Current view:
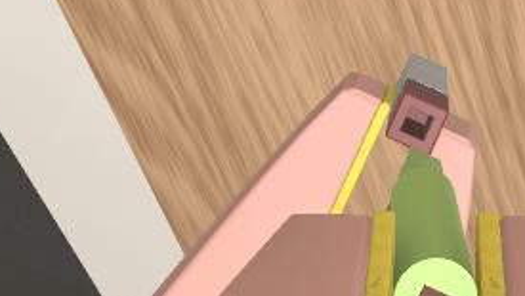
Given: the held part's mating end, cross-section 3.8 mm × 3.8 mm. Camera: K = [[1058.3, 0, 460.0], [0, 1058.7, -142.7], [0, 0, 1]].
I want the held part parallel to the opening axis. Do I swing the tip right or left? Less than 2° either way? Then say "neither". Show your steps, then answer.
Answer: Tip at [419, 167]
30 mm back along its center line: [431, 265]
If it were straight, that would be at [412, 257]
The difference has a component of 19.0 px right
At about 11.16 px/mm, that's 19.0 / 11.16 = 1.7 mm
Its back end leans asin(1.7 / 30) = 3° that way, so its tip points left
=> Right
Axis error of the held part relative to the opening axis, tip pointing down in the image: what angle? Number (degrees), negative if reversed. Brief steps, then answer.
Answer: Tip at [419, 167]
30 mm back along its center line: [431, 265]
If it were straight, that would be at [412, 257]
The difference has a component of 9.0 px down in the image
At about 11.26 px/mm, that's 9.0 / 11.26 = 0.8 mm
Its back end leans asin(0.8 / 30) = 2° that way, so its tip points up in the image
=> -2
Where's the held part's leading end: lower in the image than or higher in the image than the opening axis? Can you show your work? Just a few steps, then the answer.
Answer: Tip at [419, 167], opening at [416, 123]
Gap along the axis ≈ 46.5 mm
Pushed straight in, it lands at [425, 91]
Its miss has a component of 32.7 px up in the image
Scale that way ≈ 6.22 px/mm
Offset = 32.7 / 6.22 = 5.3 mm
=> Higher
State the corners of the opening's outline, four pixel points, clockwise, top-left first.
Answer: [410, 106], [433, 117], [423, 141], [399, 130]
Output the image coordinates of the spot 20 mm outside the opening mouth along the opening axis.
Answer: [413, 155]
